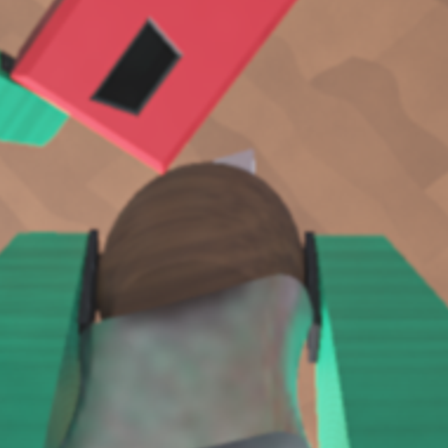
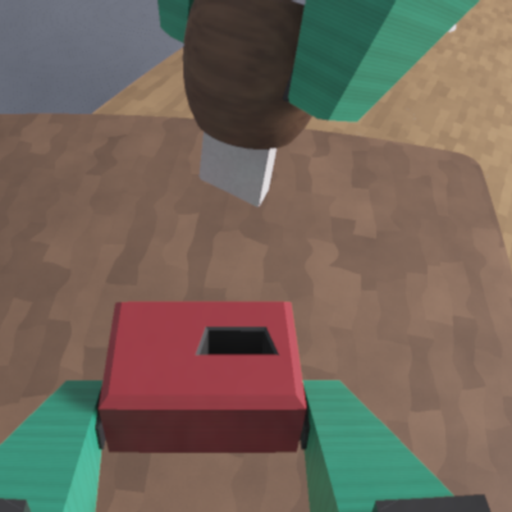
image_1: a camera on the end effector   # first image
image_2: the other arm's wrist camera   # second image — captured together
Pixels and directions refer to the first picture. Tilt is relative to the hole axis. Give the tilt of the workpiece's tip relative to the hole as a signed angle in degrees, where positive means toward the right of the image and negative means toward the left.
+8°
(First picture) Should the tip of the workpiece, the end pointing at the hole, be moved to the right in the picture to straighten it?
No
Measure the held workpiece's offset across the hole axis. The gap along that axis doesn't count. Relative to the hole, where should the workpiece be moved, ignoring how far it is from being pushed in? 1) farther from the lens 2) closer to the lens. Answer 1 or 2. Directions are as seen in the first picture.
2
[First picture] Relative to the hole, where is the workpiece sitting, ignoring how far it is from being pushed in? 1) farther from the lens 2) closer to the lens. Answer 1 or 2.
1
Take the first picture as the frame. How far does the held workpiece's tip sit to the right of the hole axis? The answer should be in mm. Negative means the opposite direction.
8
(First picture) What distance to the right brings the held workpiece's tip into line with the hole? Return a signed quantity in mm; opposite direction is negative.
-8
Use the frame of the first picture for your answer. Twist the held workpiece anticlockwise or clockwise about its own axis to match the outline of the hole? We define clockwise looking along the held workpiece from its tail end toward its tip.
Anticlockwise
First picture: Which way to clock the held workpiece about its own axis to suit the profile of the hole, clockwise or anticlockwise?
Anticlockwise
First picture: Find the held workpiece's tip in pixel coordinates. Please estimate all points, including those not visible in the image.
(213, 178)
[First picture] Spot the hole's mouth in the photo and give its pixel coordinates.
(139, 72)
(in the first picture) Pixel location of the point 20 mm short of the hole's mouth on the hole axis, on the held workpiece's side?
(142, 117)
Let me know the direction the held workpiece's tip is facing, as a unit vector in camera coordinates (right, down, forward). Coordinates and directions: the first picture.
[0.09, -0.41, 0.91]
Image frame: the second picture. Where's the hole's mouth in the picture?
(236, 340)
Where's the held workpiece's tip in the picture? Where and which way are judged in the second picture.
(236, 186)
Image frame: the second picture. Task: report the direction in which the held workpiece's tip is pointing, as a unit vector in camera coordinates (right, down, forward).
[-0.09, 0.58, 0.81]
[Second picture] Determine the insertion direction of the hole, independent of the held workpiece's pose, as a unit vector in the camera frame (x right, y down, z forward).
[0.00, 0.67, 0.75]
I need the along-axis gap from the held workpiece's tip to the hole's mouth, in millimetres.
28 mm
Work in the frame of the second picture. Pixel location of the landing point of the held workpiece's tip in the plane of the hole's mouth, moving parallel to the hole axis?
(232, 304)
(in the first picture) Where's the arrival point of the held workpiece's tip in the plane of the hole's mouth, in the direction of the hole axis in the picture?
(197, 106)
